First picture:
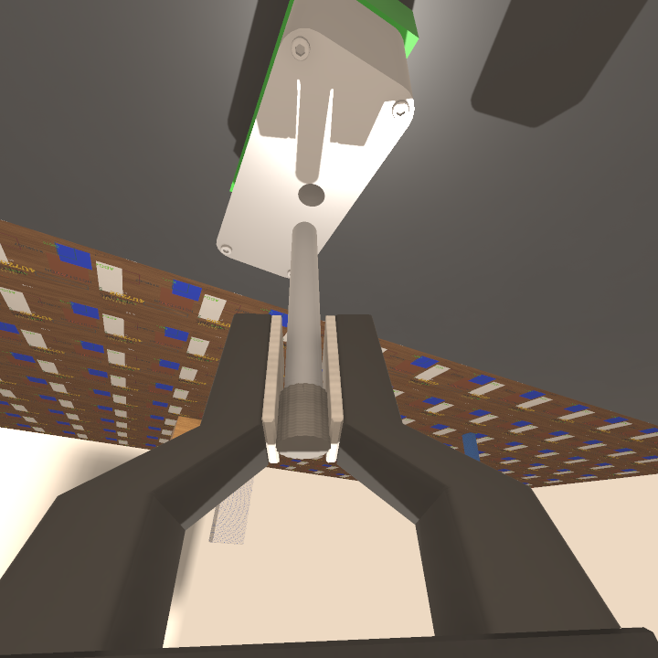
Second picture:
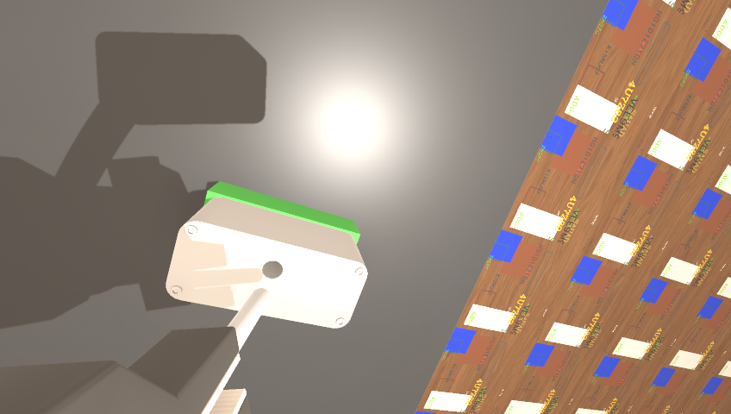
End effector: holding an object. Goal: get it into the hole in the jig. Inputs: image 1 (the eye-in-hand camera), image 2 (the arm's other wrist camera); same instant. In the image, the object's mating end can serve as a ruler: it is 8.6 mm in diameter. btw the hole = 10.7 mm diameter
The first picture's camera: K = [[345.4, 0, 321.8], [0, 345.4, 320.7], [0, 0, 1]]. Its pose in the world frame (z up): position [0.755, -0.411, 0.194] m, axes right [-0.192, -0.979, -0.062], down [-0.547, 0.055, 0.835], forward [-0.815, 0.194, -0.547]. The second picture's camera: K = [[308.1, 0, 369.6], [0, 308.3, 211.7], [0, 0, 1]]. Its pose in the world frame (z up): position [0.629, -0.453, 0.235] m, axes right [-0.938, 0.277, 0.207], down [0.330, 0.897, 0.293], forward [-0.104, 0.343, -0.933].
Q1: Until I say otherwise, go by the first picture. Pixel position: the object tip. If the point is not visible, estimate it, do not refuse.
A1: [304, 231]
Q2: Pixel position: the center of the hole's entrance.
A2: [311, 195]
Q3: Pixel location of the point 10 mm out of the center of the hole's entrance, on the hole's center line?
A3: [309, 212]
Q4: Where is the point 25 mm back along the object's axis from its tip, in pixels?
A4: [304, 276]
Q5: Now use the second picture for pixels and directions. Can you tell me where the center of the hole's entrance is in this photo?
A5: [272, 269]
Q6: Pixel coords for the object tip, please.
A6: [261, 295]
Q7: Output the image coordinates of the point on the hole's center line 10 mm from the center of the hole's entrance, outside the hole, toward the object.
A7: [270, 278]
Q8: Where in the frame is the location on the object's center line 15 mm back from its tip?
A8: [250, 313]
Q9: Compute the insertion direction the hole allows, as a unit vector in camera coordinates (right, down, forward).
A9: [-0.21, -0.29, 0.93]
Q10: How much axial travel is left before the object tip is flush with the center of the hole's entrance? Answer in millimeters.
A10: 23.8 mm
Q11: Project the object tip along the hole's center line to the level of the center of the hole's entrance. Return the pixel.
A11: [267, 271]
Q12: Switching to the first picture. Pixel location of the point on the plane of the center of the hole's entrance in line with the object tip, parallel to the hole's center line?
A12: [310, 189]
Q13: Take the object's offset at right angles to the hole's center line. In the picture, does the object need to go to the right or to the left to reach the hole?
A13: It needs to go to the right.
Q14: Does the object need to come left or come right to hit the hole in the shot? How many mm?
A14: Right, 0.9 mm
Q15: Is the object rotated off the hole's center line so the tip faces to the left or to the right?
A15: Left
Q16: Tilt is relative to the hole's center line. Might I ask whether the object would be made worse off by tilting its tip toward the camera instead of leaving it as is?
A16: No
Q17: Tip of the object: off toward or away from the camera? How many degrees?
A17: Away, 11°
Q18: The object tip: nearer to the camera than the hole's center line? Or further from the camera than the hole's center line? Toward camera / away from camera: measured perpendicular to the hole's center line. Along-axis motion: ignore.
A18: Nearer
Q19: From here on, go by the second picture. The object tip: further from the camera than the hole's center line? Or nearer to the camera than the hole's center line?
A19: Further
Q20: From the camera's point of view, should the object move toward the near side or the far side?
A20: Toward the near side.
